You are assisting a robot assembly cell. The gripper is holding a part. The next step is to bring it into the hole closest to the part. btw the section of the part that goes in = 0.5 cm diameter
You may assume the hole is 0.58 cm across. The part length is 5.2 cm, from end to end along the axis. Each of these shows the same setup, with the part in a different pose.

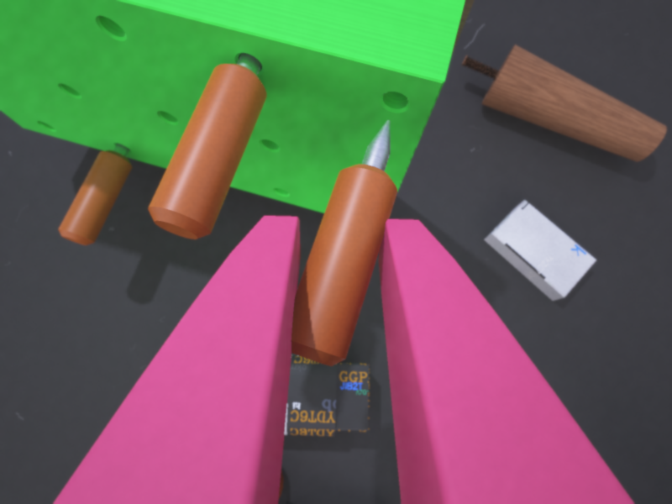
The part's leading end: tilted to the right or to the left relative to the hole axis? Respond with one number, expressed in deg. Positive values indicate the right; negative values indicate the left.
2
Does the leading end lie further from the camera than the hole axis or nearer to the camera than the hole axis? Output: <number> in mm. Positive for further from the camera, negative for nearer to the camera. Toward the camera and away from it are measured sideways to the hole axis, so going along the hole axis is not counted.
-2.1
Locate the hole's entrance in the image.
[394, 102]
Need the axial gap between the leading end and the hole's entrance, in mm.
6.7

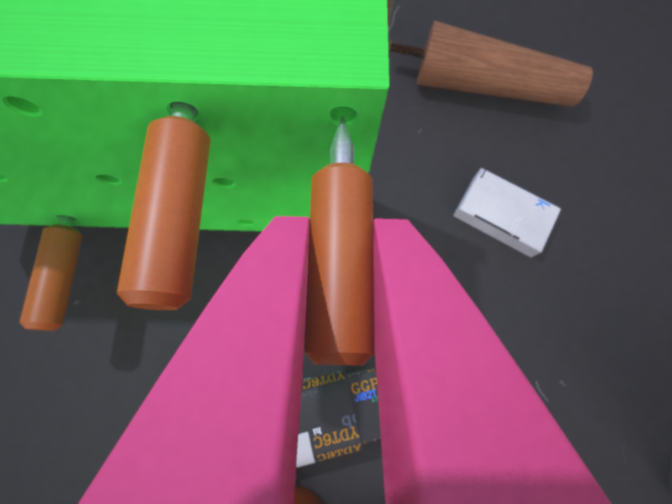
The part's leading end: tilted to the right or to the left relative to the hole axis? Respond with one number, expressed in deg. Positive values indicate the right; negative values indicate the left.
0
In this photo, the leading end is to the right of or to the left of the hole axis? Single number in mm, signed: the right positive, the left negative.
0.0
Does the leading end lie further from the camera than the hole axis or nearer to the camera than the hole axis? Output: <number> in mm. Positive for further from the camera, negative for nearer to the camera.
0.0
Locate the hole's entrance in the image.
[342, 116]
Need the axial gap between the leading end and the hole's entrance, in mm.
0.2

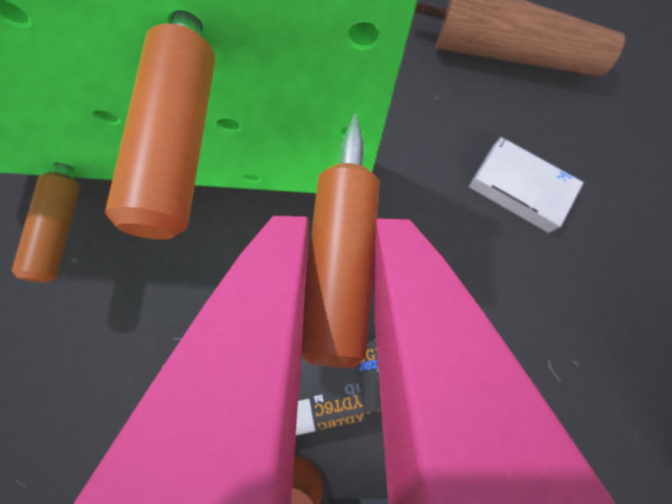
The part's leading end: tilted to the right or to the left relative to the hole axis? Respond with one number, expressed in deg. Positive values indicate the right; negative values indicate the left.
2
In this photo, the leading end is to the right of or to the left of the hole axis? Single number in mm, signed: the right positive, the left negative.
-0.9
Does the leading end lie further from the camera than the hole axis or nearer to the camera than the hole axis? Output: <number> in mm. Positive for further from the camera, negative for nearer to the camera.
10.5
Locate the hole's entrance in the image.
[363, 36]
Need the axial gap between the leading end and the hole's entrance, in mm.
10.5

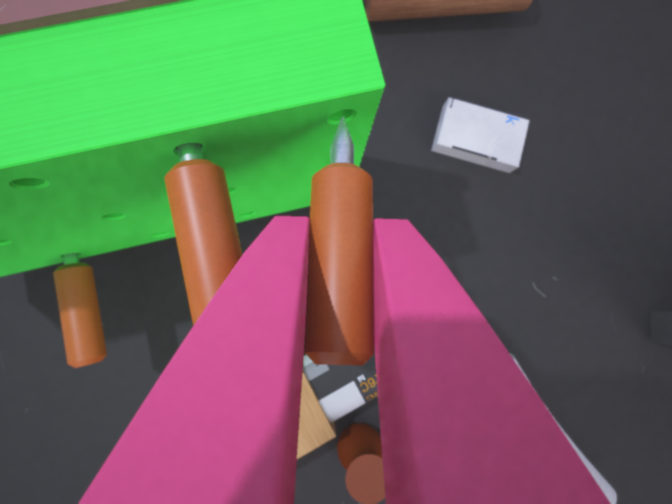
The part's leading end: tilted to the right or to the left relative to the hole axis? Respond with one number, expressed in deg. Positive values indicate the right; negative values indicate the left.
13
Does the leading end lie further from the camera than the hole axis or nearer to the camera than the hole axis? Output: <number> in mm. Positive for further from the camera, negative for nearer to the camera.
-3.1
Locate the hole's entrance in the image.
[341, 117]
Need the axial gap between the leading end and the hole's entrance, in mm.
1.5

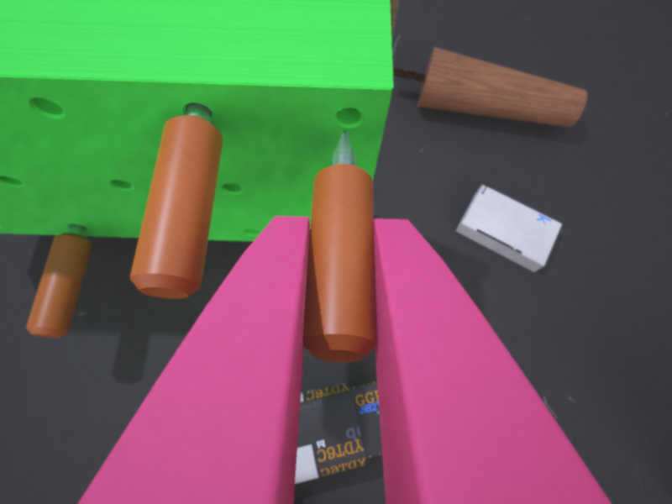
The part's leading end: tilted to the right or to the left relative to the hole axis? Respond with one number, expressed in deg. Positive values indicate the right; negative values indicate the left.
0
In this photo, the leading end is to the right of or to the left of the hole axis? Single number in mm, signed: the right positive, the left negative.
-1.0
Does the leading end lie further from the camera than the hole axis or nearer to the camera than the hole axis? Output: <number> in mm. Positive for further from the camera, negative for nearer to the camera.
1.9
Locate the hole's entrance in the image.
[349, 118]
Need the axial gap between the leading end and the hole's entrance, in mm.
2.3

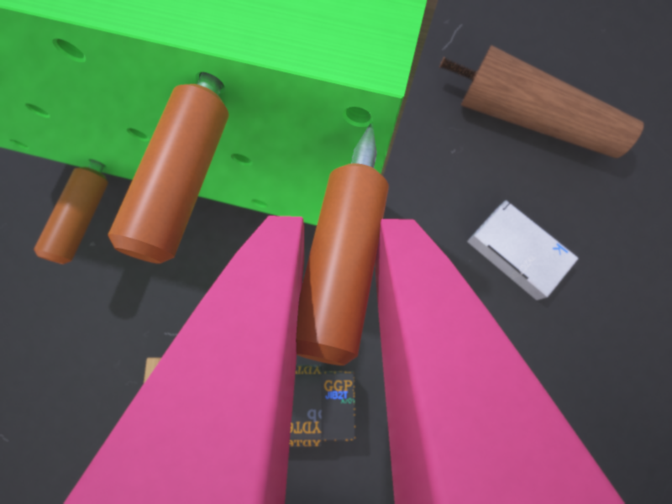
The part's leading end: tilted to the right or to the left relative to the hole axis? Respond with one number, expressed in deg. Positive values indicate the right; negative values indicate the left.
-2
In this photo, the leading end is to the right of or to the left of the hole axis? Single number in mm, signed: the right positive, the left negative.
3.4
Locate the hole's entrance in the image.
[357, 117]
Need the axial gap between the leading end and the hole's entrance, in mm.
1.0

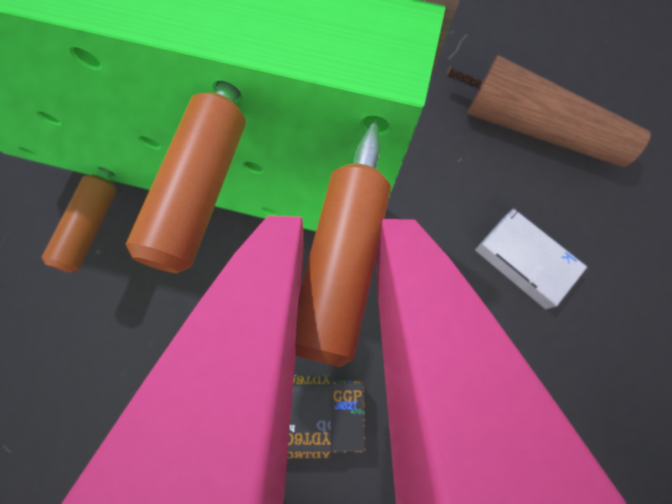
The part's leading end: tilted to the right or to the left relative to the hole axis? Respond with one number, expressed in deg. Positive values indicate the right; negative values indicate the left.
-1
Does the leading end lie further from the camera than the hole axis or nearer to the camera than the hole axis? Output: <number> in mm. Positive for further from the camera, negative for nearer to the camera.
-2.4
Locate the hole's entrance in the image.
[375, 126]
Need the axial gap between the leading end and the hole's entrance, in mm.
0.2

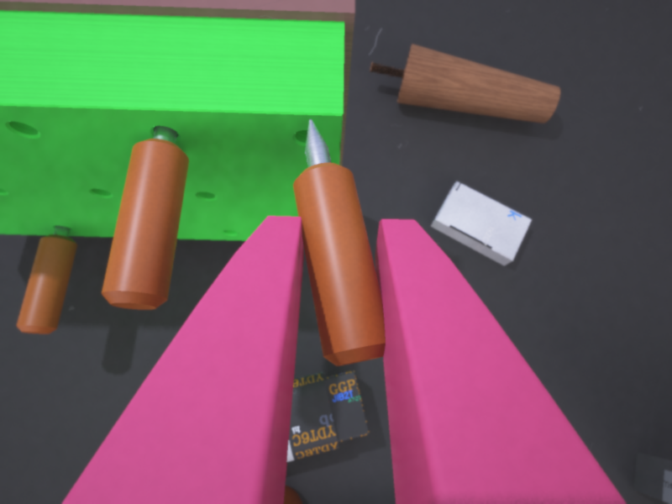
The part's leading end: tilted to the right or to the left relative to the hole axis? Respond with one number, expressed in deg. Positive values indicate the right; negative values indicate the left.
-12
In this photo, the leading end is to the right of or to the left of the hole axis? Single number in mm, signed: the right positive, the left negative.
0.7
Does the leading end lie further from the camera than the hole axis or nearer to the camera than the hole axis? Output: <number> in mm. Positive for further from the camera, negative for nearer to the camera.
-10.3
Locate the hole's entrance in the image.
[306, 138]
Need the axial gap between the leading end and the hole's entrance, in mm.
2.2
